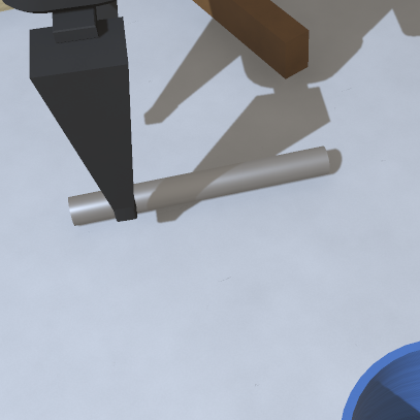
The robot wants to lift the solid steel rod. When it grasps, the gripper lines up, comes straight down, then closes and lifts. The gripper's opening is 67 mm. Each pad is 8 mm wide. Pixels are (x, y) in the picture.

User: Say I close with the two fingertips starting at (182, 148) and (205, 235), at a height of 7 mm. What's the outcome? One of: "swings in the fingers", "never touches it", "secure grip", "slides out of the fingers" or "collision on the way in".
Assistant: secure grip
